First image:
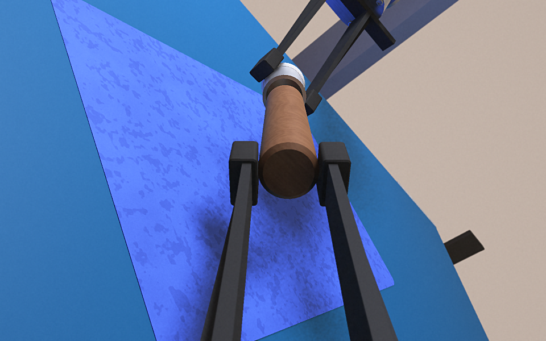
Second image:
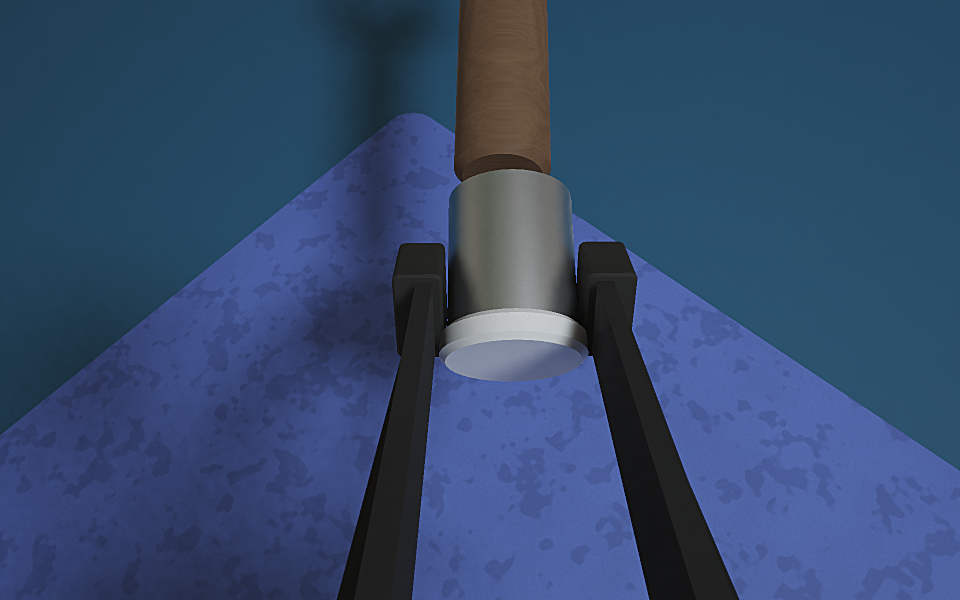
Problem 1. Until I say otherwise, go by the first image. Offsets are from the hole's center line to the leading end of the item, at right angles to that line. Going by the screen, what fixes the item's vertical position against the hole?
Bring it higher
